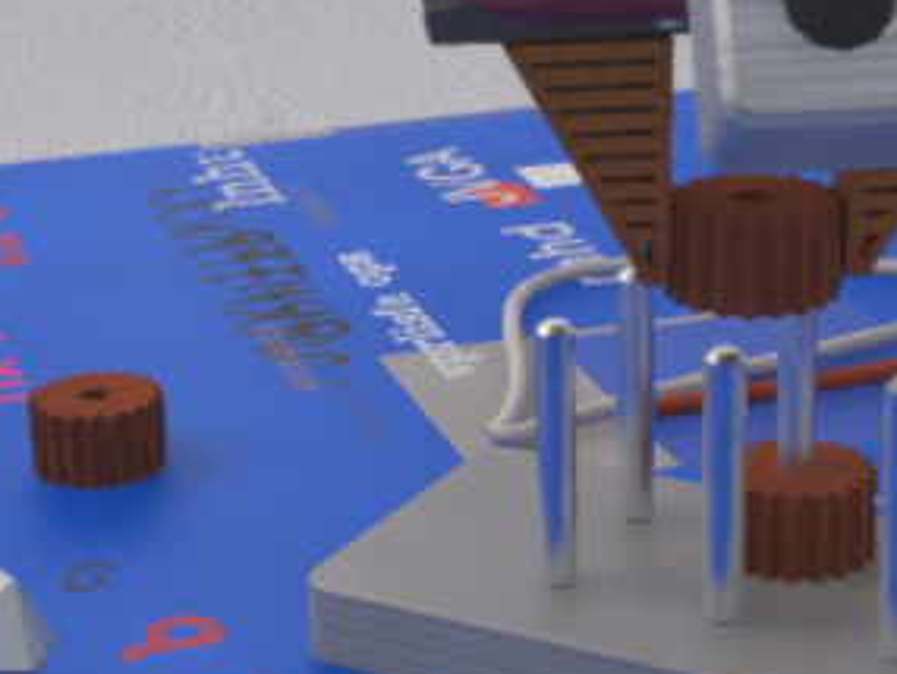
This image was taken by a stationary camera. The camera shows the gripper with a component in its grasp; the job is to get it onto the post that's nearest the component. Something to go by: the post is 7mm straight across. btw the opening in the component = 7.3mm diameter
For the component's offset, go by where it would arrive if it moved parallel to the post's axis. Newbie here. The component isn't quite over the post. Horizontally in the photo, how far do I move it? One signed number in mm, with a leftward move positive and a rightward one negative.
+4 mm
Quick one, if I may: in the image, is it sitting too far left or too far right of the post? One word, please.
right
